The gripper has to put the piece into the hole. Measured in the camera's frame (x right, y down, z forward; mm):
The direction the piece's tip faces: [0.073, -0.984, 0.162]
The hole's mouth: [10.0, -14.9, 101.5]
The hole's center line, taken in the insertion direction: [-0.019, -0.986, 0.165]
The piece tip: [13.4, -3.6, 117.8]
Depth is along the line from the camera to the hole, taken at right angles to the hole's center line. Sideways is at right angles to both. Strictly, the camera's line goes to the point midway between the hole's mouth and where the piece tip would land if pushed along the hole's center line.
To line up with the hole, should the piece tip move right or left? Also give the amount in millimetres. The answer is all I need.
1.2 mm left
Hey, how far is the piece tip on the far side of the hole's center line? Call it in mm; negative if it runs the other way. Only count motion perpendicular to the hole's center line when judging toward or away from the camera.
18.2
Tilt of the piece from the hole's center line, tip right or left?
right
